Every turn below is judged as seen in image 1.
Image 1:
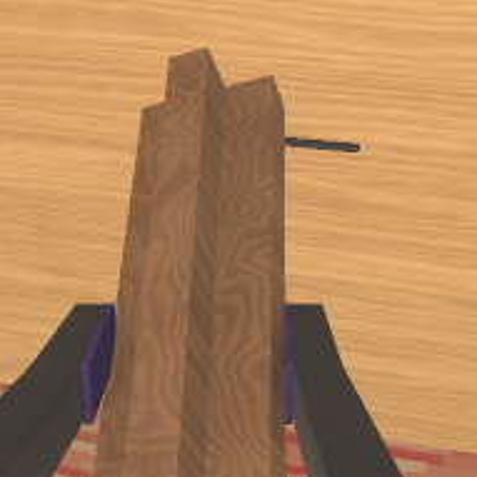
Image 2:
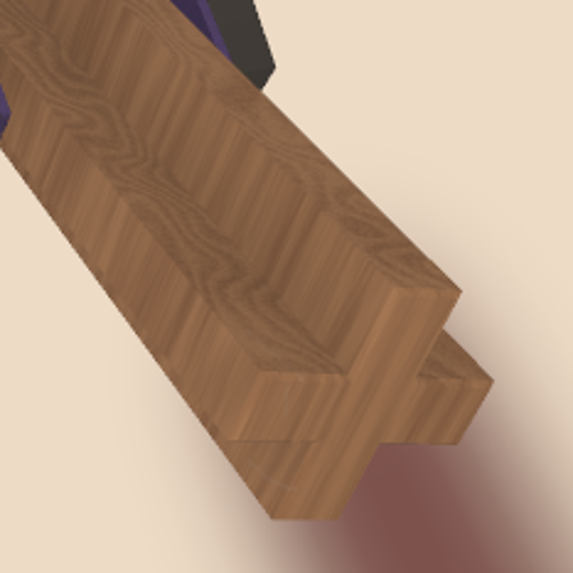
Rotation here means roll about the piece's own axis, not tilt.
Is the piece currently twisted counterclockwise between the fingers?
yes
